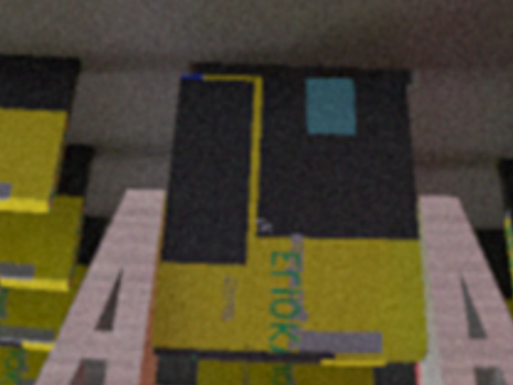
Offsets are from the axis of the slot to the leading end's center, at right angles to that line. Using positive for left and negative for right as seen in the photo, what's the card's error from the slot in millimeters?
+1.1 mm

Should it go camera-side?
No.

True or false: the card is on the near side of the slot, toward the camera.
True
